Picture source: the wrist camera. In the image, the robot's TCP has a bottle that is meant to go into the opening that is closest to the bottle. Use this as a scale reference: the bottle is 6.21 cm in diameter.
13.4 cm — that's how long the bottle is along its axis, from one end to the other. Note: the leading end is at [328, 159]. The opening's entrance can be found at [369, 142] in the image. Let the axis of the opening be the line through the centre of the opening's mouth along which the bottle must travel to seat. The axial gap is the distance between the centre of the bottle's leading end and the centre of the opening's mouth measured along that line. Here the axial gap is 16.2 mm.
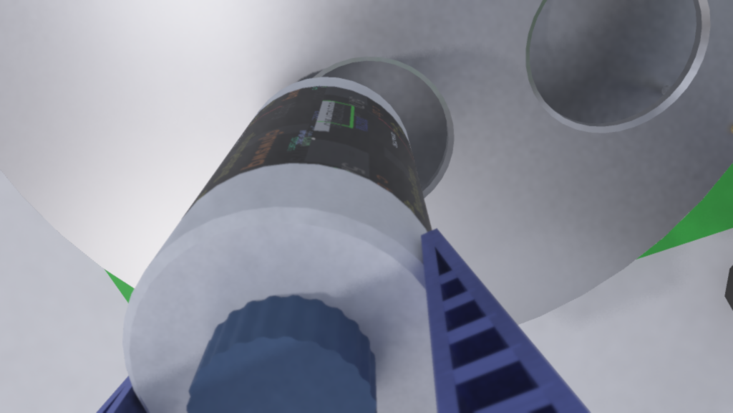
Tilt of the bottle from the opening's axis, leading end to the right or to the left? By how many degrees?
0°
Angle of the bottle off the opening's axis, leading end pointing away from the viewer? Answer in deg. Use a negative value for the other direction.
3
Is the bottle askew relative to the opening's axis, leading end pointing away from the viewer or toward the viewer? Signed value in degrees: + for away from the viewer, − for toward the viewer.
3
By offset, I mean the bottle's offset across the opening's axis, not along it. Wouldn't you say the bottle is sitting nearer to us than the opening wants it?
No
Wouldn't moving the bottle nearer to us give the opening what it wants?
Yes
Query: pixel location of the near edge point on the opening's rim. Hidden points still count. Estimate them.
[377, 62]
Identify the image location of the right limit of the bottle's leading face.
[404, 165]
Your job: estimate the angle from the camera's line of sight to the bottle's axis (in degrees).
18
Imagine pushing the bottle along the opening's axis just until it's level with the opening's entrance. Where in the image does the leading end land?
[330, 144]
